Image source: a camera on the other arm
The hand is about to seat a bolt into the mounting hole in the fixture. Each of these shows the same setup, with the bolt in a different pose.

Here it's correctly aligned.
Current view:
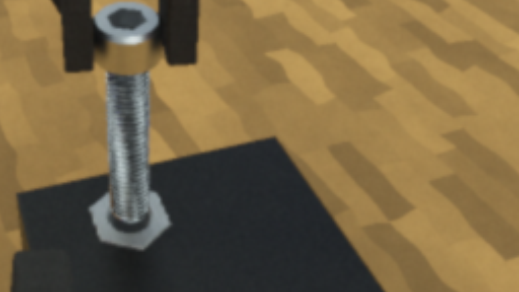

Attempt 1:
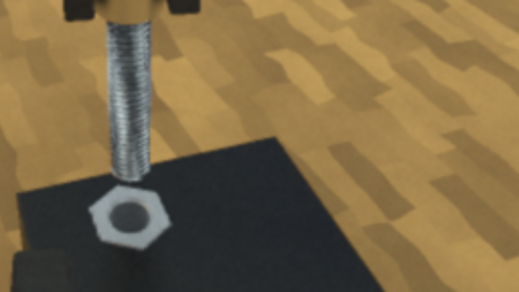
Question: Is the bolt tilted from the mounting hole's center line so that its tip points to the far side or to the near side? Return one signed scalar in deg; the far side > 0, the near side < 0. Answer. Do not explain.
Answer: 0
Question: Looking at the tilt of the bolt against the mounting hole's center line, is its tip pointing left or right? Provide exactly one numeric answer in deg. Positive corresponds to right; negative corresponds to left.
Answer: 0
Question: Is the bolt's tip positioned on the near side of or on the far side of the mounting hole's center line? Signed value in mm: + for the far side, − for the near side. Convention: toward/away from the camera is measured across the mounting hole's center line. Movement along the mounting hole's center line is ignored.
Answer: 2.2

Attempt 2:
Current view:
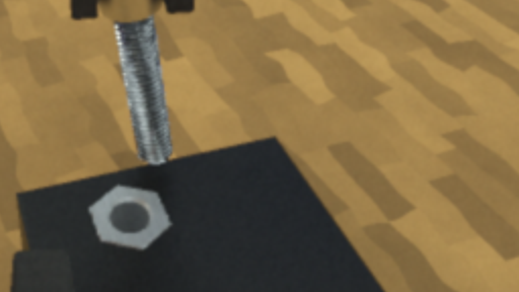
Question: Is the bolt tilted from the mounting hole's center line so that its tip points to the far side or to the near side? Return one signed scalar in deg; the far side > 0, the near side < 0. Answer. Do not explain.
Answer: 0
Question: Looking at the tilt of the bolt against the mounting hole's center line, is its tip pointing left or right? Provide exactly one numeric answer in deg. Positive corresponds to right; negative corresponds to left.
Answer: 7
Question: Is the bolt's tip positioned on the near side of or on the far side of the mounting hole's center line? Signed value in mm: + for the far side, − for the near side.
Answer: 21.6

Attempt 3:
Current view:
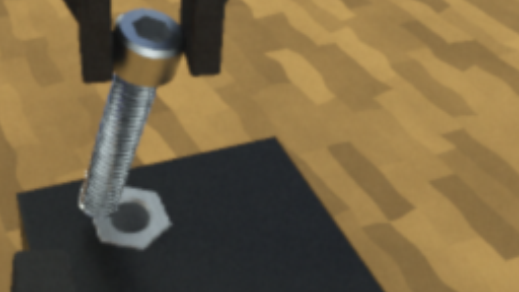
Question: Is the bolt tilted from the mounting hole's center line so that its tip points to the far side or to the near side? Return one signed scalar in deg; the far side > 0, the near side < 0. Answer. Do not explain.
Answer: 5
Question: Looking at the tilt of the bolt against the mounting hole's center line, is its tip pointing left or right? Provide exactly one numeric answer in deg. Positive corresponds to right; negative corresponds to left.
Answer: -13
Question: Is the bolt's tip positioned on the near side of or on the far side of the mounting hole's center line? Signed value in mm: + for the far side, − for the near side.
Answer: -0.9

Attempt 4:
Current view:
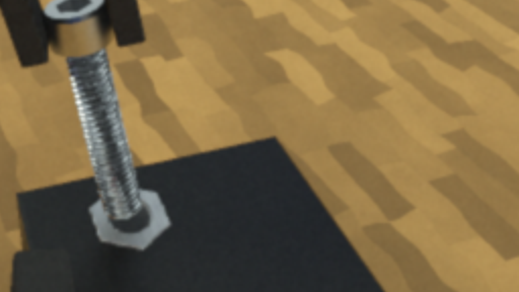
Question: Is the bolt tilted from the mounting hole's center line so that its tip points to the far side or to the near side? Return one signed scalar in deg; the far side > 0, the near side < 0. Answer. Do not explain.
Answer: -8
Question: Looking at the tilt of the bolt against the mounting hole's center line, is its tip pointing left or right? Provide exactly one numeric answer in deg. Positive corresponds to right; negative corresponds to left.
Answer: 10
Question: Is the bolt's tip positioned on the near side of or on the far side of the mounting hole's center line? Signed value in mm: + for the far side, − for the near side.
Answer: -0.5

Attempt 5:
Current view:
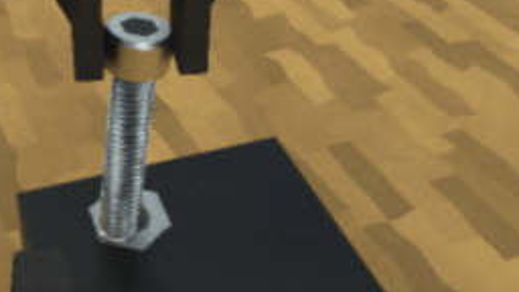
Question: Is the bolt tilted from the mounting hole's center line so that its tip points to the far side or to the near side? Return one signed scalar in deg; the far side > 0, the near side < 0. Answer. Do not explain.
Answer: -5
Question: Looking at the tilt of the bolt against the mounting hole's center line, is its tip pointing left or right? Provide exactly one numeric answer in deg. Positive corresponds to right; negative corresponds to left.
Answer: -6
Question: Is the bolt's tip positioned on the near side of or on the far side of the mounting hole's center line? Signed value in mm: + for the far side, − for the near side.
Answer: -5.9

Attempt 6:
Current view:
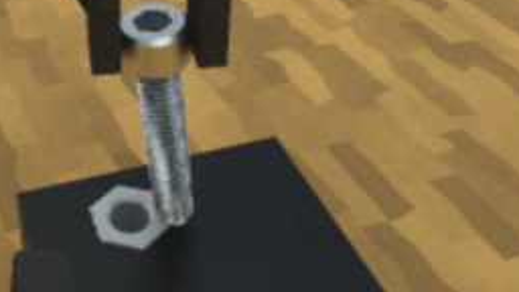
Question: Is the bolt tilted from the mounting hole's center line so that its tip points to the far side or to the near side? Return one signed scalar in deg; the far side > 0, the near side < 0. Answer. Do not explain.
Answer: 1
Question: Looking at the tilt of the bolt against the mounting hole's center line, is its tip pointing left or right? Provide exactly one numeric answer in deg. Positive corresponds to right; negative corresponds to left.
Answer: 6
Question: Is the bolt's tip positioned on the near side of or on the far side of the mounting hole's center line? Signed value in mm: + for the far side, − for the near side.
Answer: -1.6

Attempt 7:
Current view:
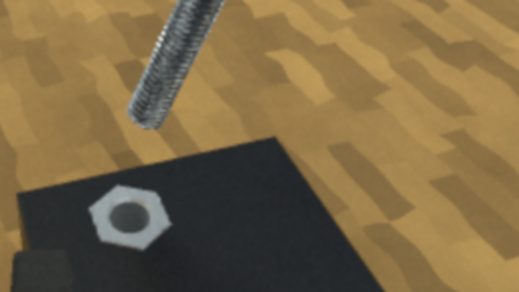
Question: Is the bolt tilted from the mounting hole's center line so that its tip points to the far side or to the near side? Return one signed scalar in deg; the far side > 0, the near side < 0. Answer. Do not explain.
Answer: -3
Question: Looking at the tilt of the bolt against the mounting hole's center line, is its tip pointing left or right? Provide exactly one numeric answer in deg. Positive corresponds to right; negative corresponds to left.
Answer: -21
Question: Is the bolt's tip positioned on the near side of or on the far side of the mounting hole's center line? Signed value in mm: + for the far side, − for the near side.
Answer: 13.7
